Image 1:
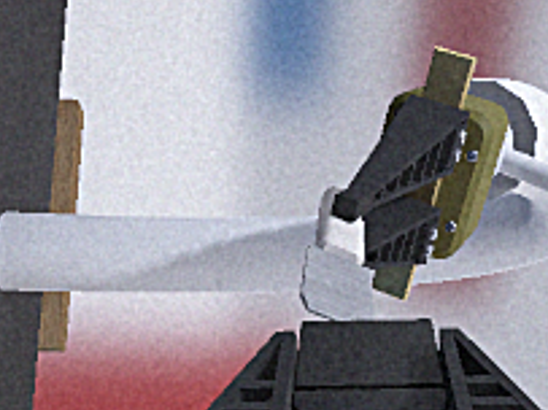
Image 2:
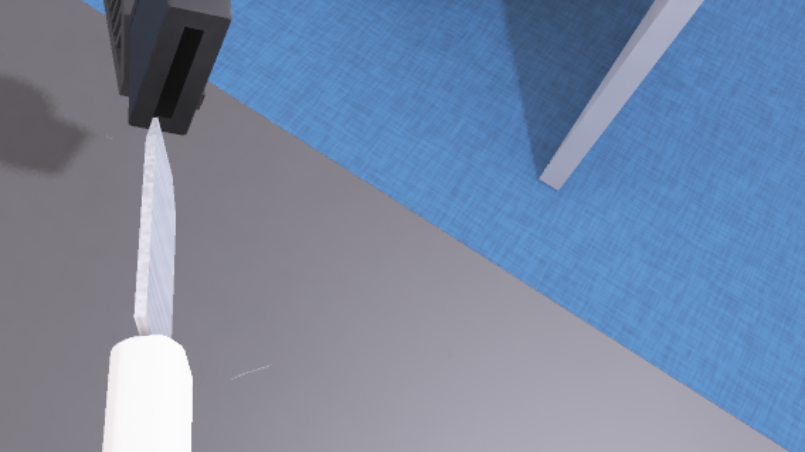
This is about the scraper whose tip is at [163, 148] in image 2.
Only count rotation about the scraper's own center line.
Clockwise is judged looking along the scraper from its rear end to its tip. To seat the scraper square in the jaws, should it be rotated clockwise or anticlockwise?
clockwise
